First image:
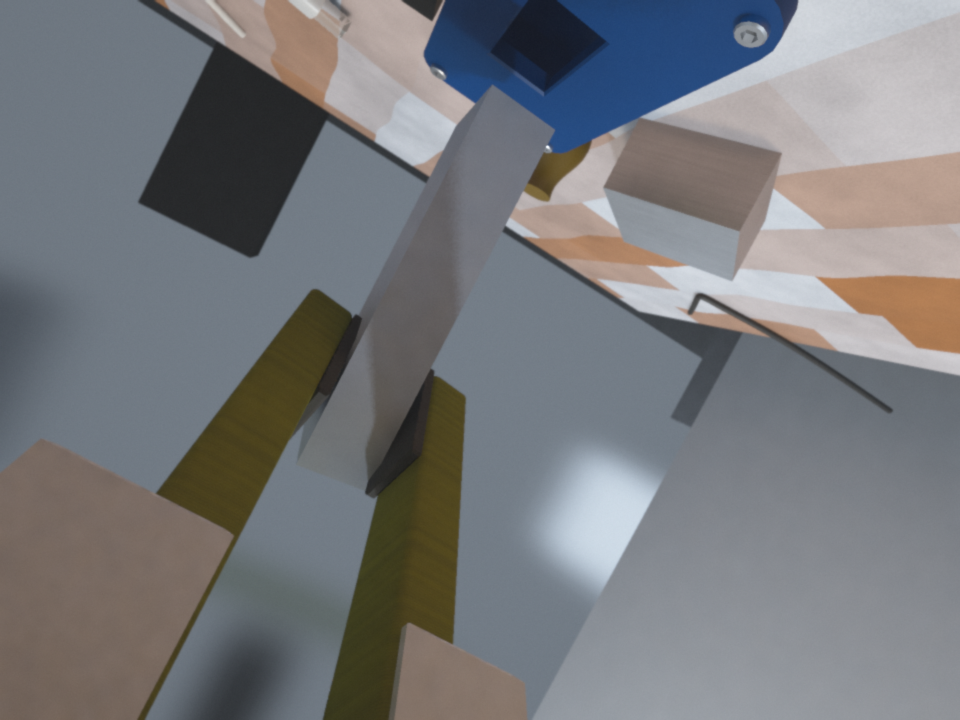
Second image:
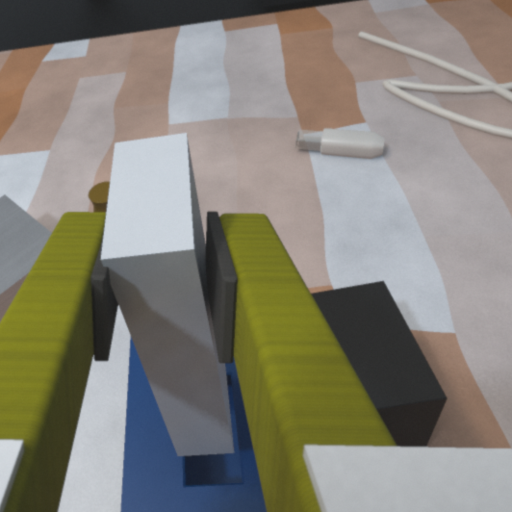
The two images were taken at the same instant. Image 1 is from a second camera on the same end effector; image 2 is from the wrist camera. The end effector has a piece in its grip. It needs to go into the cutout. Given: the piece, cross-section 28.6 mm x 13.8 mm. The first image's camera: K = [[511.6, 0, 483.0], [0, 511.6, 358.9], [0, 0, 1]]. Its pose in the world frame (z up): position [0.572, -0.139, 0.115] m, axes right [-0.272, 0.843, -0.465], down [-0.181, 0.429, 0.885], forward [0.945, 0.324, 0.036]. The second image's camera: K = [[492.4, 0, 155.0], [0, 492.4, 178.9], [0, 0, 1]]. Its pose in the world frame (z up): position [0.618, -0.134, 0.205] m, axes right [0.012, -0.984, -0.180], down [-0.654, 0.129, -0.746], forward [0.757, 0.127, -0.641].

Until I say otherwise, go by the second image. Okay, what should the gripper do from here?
It's lined up and straight, so slide it straight in.
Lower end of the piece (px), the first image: (500, 127)
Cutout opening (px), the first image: (540, 49)
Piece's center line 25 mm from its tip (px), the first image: (444, 236)
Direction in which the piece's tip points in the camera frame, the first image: [0.46, -0.88, -0.03]
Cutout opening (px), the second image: (209, 425)
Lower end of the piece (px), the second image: (202, 396)
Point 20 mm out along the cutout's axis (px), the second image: (201, 392)
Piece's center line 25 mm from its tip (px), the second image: (189, 347)
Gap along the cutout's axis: 17.7 mm
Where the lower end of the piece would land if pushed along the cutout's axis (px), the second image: (209, 425)
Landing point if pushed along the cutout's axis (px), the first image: (540, 49)
